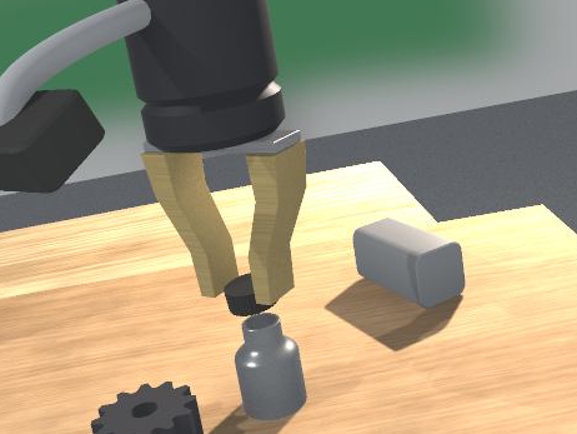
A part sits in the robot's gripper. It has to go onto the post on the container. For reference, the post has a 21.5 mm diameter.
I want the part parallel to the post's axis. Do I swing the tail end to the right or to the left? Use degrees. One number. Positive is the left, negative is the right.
-5
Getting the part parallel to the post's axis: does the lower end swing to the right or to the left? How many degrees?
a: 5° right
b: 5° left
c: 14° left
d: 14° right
b
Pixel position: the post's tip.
[260, 321]
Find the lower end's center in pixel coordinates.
[254, 303]
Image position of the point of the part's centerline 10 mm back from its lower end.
[249, 286]
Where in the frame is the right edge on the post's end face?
[278, 317]
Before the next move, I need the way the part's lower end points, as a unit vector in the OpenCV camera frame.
[0.23, 0.93, 0.28]
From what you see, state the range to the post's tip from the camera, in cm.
45.5 cm
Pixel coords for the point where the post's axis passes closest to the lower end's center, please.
[256, 302]
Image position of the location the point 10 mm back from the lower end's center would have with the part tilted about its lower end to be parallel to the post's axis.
[251, 286]
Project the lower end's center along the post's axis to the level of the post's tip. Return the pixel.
[258, 322]
